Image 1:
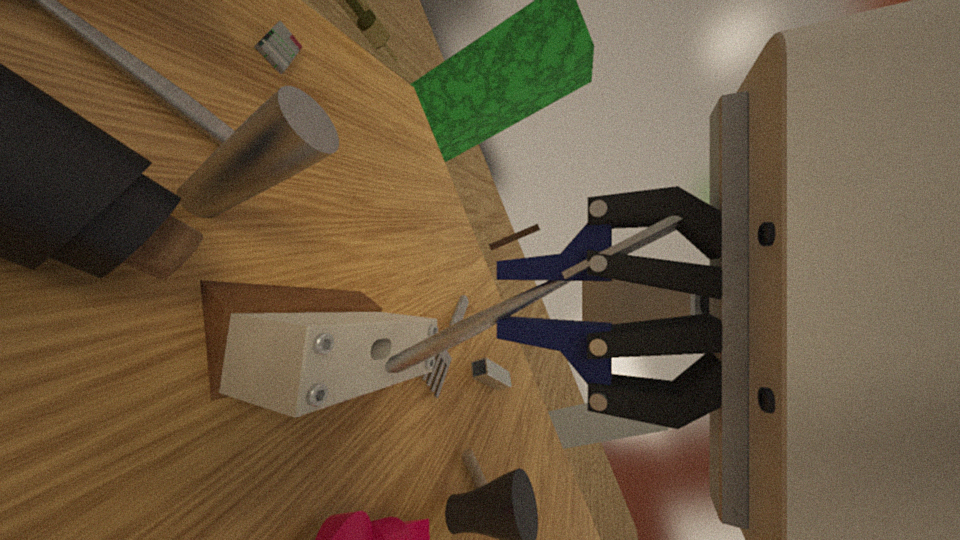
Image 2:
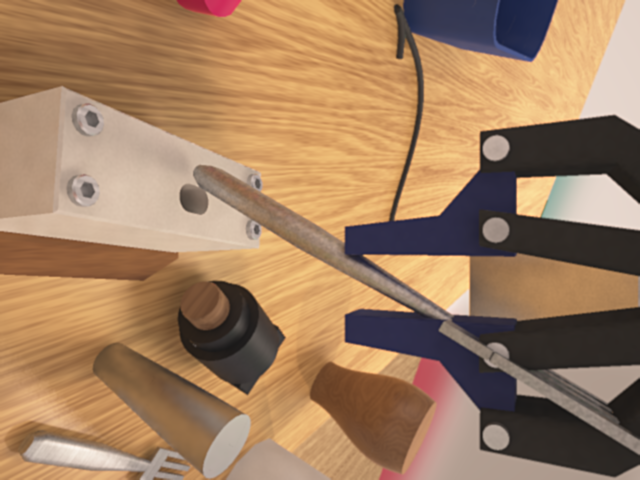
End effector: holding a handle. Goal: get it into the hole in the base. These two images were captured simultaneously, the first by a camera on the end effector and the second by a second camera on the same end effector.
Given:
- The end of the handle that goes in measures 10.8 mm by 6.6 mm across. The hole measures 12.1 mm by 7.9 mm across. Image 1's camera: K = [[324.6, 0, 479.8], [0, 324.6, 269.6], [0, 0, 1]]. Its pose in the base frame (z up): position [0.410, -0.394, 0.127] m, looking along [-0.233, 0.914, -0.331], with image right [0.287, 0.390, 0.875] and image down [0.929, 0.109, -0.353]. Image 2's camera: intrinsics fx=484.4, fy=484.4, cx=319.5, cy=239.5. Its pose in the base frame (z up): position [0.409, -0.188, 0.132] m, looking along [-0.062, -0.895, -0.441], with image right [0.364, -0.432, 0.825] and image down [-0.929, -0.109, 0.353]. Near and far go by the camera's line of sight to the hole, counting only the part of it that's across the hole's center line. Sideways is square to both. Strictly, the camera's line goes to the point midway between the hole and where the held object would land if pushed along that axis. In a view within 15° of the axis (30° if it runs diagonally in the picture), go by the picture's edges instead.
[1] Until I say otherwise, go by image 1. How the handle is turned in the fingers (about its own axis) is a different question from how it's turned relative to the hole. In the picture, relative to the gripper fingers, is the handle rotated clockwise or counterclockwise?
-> It's rotated clockwise.
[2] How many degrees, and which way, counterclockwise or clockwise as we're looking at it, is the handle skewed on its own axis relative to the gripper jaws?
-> 5 degrees clockwise
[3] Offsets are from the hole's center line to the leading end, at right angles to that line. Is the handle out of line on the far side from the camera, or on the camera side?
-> On the far side from the camera, 4 mm.
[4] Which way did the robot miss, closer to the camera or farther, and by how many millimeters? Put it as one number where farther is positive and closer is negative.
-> +4 mm
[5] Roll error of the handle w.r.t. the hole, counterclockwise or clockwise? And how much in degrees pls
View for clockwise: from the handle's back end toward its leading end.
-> 2 degrees counterclockwise
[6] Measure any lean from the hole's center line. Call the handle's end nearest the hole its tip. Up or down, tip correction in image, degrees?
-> Up 29°
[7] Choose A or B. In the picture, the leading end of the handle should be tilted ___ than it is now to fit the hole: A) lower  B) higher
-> B
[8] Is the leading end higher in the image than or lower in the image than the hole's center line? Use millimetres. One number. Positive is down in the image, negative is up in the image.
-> 6
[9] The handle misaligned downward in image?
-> Yes
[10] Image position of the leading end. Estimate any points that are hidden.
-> (390, 367)
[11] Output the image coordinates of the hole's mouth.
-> (381, 348)
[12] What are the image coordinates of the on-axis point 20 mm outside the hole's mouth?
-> (425, 356)
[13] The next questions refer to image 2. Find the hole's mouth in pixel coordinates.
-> (194, 199)
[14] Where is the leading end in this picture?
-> (201, 172)
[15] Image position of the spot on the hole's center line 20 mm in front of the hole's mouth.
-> (255, 193)
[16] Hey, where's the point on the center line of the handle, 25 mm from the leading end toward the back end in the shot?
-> (270, 213)
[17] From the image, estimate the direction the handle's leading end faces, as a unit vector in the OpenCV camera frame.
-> [-0.78, -0.47, 0.41]
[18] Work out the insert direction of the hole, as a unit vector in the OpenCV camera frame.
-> [-0.90, 0.05, 0.43]
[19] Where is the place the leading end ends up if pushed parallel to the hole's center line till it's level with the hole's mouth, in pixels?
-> (190, 173)
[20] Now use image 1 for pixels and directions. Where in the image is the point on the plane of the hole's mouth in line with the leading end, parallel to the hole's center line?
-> (382, 365)
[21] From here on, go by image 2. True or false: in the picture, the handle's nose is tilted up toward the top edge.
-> True
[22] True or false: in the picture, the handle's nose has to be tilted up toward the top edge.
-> False
